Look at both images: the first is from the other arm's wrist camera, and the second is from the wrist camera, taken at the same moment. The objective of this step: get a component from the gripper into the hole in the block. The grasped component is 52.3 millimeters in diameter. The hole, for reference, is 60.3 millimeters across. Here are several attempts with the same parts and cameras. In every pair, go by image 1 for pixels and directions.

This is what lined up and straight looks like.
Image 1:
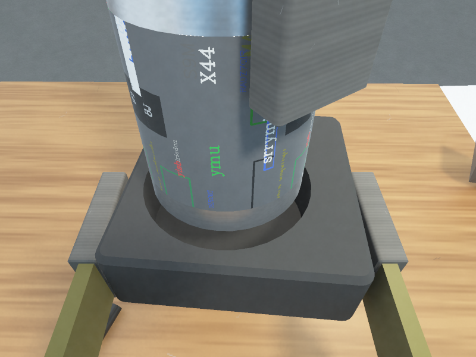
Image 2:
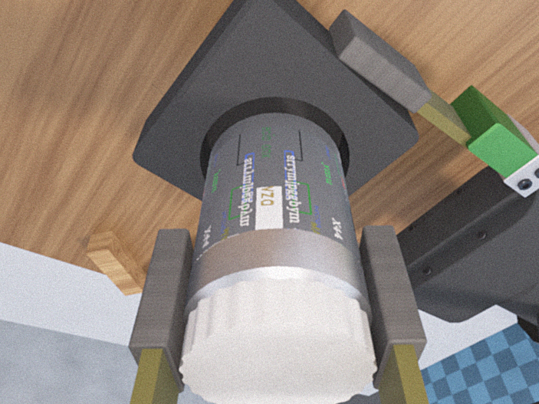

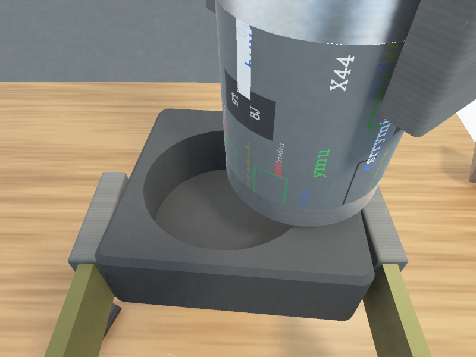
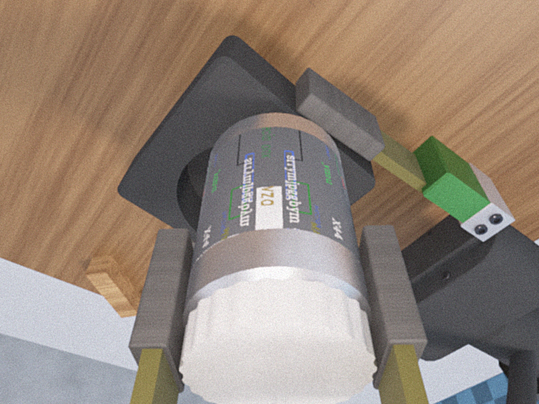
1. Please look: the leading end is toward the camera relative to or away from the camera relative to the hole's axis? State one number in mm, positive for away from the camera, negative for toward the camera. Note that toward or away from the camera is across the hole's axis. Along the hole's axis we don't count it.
4
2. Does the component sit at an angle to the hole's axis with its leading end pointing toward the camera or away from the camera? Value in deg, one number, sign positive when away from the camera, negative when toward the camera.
5
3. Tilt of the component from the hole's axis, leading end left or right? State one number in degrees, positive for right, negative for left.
1
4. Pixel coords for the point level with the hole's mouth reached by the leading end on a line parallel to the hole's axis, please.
[297, 177]

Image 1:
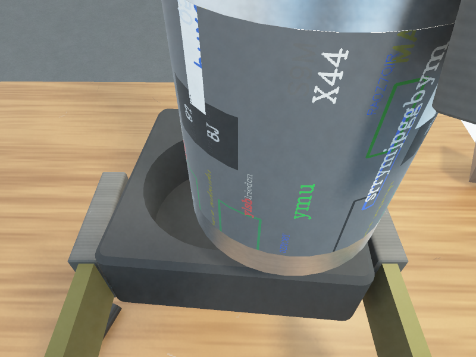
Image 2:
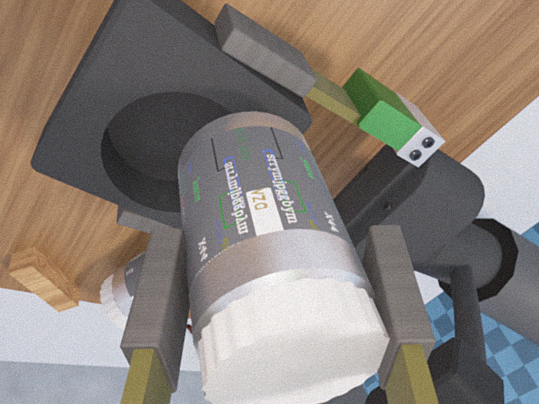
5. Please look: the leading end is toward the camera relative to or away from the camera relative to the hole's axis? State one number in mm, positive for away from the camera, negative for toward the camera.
-19
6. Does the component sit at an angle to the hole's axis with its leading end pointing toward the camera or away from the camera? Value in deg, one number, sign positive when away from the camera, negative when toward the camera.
3
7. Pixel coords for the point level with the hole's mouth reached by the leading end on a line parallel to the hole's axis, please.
[278, 223]
